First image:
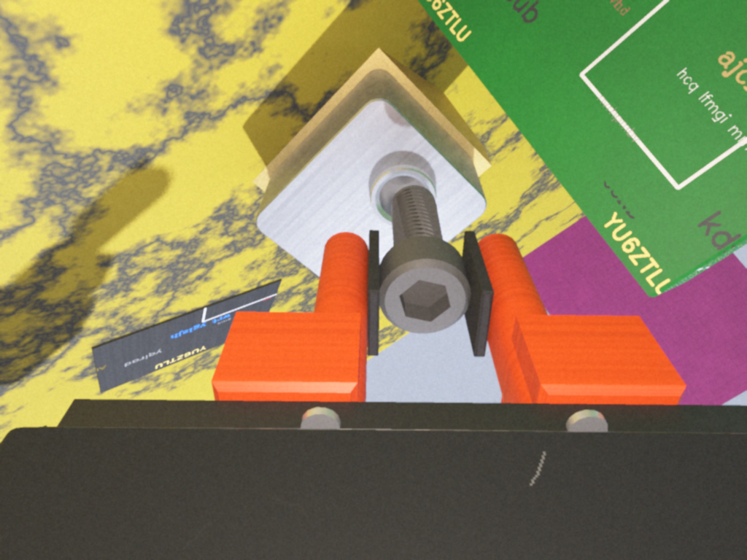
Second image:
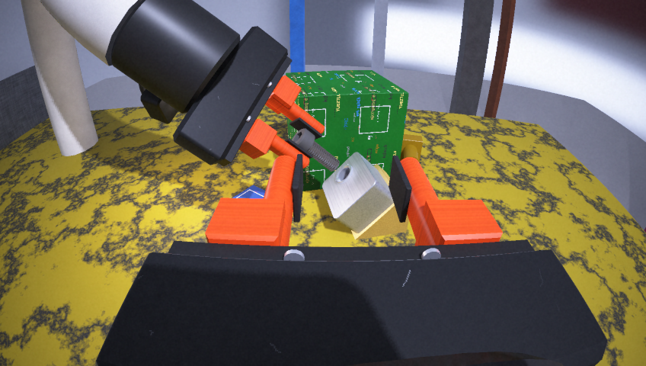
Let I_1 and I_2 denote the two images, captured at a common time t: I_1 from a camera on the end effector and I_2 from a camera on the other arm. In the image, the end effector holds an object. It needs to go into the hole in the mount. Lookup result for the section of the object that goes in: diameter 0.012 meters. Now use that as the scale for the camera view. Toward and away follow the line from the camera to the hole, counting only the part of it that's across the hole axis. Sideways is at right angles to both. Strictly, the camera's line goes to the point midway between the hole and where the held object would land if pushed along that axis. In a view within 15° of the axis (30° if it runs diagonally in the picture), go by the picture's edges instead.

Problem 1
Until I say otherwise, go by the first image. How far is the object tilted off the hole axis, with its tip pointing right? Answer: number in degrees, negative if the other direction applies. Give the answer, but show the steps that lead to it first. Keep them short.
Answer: Tip at (413, 204)
30 mm back along its center line: (420, 266)
If it were straight, that would be at (420, 268)
The difference has a component of 0.4 px right
At about 4.58 px/mm, that's 0.4 / 4.58 = 0.1 mm
Its rear end leans asin(0.1 / 30) = 0° that way
Answer: 0

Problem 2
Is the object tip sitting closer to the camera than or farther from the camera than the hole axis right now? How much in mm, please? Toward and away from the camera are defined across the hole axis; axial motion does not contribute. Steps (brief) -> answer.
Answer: The first image: tip at (413, 204), hole at (403, 199)
The second image: tip at (334, 166), hole at (343, 173)
Let g be the gap along the axis, d the offset away from the first image's camera, and s the offset to the right in the first image
s ≈ 2.6 mm
In the first image it looks 1.6 mm out along the axis: 0.46 g + 0.89 d - 0.02 s = 1.6
In the second image it looks 9.5 mm out along the axis: 0.85 g - 0.42 d + 0.33 s = 9.5
Solving: g = 8.8 mm, d = -2.7 mm
Answer: Closer, 2.7 mm
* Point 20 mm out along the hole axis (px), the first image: (406, 236)
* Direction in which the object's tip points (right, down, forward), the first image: [0.00, -0.56, 0.83]
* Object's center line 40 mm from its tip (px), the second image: (300, 139)
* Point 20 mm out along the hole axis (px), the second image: (327, 160)
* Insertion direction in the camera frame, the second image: [0.69, 0.51, 0.51]
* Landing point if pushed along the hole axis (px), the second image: (341, 171)
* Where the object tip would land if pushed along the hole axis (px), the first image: (411, 189)

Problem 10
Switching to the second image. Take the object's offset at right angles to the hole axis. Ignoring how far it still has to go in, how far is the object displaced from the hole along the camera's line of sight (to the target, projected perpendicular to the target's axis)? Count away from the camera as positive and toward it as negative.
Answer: +3.7 mm
